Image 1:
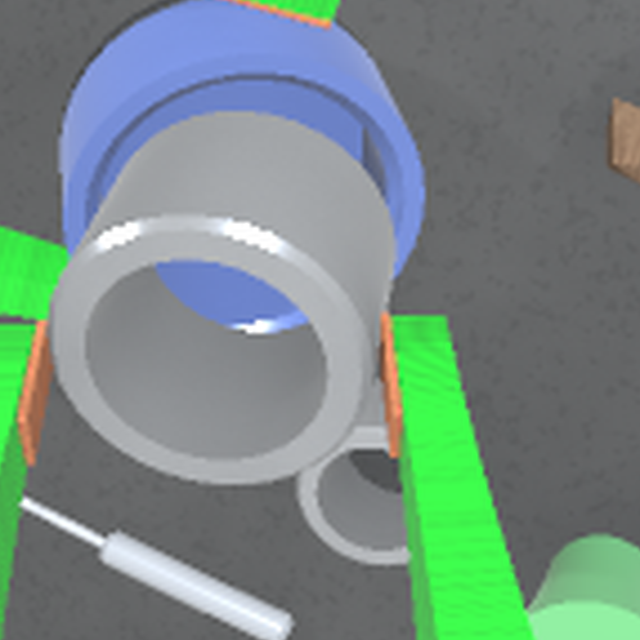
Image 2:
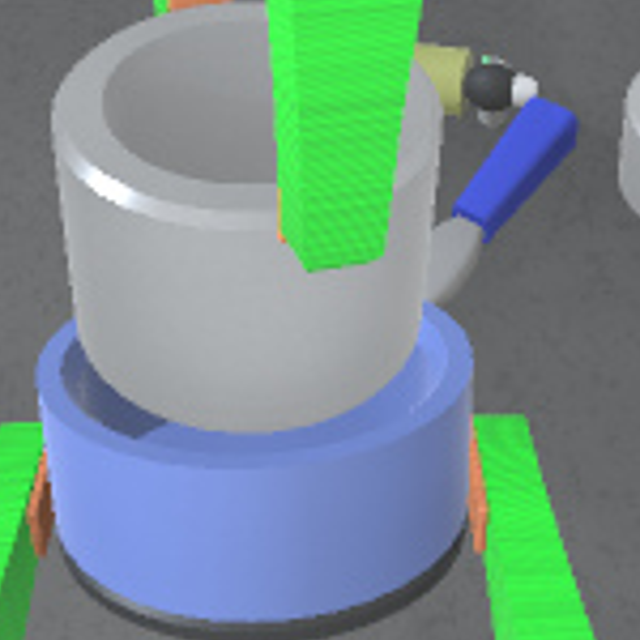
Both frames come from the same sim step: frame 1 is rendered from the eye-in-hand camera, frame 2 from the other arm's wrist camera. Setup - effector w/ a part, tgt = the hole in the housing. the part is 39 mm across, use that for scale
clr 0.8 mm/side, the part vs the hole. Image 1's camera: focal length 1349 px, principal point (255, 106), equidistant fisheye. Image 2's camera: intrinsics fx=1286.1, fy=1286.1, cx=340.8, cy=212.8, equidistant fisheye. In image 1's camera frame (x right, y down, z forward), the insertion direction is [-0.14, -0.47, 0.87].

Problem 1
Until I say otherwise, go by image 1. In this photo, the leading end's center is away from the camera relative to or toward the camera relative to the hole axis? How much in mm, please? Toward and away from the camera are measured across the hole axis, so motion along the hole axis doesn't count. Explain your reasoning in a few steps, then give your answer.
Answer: Image 1: leading end at (249, 242), hole at (246, 217)
Image 2: leading end at (248, 302), hole at (253, 353)
Let g be the gap along the axis, d the offset away from image 1's camera, and s the offset to the right in image 1
s ≈ -0.4 mm
In image 1 it looks 3.4 mm out along the axis: 0.56 g + 0.83 d = 3.4
In image 2 it looks 5.8 mm out along the axis: 0.89 g + 0.19 d + 0.41 s = 5.8
Solving: g = 6.8 mm, d = -0.5 mm
So: toward, 0.5 mm

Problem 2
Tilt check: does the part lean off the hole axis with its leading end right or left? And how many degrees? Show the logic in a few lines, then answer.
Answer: Leading end at (249, 242)
20 mm back along its center line: (218, 326)
If it were straight, that would be at (272, 333)
The difference has a component of 50.5 px left
At about 8.28 px/mm, that's 50.5 / 8.28 = 6.1 mm
Its tail end leans asin(6.1 / 20) = 18° that way, so its leading end points right
So: right, 18 degrees

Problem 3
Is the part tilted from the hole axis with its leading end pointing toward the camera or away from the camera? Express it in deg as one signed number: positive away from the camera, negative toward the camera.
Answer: 7

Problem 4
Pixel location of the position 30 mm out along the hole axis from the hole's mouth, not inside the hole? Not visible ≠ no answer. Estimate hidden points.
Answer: (280, 352)

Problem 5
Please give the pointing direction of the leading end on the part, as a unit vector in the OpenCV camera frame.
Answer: [0.18, -0.42, 0.89]

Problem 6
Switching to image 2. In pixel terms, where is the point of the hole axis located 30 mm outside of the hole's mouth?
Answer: (242, 101)

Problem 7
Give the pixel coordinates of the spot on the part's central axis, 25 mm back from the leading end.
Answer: (247, 120)

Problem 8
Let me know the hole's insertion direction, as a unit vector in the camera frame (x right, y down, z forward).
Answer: [0.01, 0.94, 0.35]

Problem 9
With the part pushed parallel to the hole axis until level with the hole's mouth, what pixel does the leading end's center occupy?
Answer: (251, 356)

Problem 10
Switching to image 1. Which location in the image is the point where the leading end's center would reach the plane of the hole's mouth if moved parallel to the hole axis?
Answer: (242, 214)
